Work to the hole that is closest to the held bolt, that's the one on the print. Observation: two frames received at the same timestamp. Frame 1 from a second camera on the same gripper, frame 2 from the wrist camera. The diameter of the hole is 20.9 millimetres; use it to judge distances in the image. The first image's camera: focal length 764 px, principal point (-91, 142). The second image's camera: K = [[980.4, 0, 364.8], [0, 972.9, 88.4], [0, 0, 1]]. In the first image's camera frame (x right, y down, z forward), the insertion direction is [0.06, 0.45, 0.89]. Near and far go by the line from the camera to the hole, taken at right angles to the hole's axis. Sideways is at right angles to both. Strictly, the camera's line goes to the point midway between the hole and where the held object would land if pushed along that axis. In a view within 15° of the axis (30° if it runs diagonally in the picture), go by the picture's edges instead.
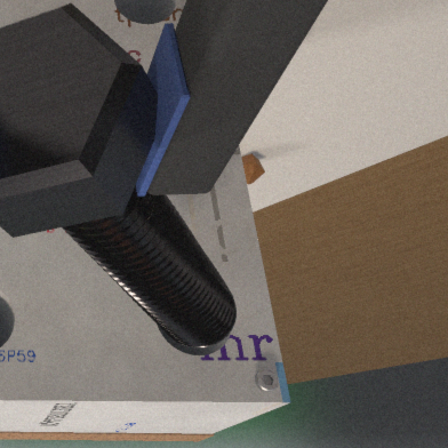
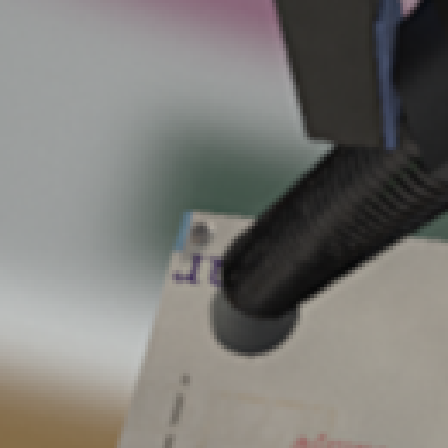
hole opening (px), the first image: (193, 317)
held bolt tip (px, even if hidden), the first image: (198, 311)
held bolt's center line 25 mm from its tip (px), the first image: (173, 281)
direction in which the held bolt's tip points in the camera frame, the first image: [0.51, 0.45, 0.73]
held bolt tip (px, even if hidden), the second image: (260, 276)
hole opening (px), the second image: (254, 311)
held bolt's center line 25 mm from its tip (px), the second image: (301, 244)
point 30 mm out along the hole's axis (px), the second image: (232, 256)
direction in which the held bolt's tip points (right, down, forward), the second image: [-0.40, 0.40, 0.82]
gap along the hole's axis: 15.4 mm
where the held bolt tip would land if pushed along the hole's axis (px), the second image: (270, 303)
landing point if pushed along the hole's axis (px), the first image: (182, 326)

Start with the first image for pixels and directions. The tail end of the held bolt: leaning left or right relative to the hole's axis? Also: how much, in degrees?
27.3° left

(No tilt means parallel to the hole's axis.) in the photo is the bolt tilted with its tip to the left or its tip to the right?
right

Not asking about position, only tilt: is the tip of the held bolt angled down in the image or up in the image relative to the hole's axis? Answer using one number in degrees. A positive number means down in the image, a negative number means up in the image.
3.6

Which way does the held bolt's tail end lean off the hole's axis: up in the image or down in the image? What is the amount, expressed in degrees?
3.6° up

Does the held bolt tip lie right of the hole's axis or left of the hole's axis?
left

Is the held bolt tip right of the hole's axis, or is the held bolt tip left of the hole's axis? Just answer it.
left

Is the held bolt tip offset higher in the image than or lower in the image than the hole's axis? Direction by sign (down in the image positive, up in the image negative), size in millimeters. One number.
2.3

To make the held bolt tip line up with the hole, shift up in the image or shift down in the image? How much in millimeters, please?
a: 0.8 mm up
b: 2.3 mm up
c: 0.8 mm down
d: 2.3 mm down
b

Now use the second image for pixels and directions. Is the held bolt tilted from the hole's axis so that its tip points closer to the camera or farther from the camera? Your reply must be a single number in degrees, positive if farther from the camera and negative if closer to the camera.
17.8

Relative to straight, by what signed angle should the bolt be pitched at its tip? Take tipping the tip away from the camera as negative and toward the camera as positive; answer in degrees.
+17.8°
